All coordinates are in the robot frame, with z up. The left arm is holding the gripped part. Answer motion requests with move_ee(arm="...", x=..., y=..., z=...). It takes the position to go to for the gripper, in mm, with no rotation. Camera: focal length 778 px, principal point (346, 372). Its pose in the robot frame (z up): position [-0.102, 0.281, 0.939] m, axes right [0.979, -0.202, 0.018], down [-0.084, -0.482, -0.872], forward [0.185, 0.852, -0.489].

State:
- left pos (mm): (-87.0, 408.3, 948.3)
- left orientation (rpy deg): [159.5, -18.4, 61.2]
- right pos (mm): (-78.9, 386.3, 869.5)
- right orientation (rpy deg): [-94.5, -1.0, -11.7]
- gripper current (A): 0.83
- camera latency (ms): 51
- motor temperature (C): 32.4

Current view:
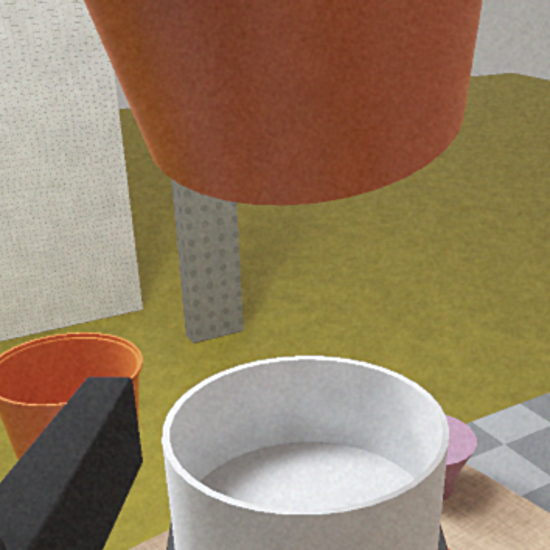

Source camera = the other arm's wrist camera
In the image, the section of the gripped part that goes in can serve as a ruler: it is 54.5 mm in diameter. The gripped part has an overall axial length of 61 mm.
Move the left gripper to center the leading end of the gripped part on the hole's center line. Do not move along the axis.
move_ee(arm="left", x=-87.1, y=408.3, z=948.3)
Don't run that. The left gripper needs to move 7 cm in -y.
move_ee(arm="left", x=-87.0, y=338.3, z=948.3)
